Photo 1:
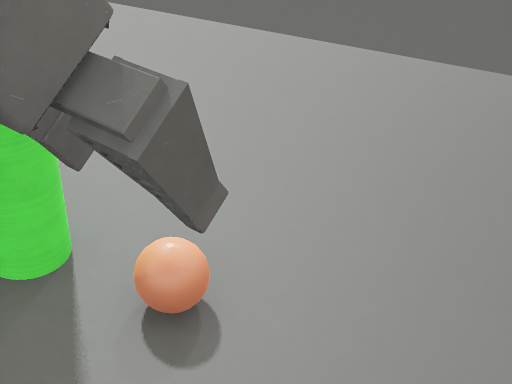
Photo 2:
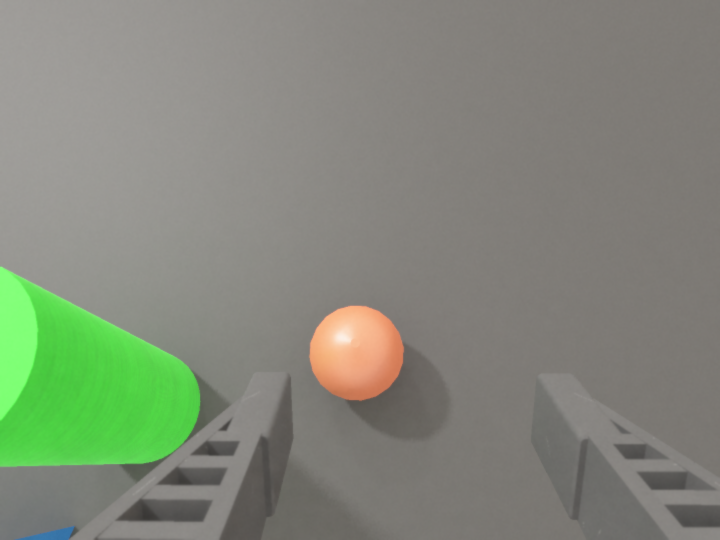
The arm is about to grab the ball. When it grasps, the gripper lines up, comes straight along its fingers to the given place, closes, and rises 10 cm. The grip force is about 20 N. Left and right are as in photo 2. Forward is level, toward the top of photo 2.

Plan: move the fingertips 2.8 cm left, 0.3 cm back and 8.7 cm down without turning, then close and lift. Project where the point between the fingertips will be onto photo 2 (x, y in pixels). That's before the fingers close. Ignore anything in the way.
(326, 434)

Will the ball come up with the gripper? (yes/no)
no

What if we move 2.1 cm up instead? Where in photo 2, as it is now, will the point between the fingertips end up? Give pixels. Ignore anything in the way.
(419, 397)

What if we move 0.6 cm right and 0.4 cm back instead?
(437, 426)

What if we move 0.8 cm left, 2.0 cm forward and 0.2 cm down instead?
(379, 328)

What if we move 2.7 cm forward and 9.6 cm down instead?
(393, 364)

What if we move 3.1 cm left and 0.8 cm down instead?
(290, 410)

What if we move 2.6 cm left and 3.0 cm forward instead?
(307, 289)

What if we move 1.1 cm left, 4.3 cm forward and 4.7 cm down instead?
(367, 293)

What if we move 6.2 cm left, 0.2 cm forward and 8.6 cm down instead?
(240, 421)
